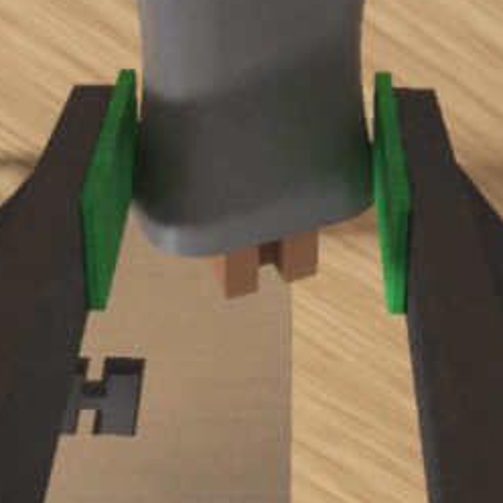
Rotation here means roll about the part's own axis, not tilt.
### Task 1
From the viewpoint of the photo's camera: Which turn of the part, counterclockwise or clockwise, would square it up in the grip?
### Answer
clockwise

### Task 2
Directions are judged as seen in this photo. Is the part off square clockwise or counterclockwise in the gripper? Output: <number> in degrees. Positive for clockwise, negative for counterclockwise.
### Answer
-22

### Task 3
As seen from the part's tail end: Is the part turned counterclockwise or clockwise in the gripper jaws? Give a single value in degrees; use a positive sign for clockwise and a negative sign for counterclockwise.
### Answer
-22

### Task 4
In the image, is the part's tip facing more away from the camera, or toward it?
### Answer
away

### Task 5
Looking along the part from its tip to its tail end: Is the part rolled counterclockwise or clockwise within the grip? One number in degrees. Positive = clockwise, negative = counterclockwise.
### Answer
22
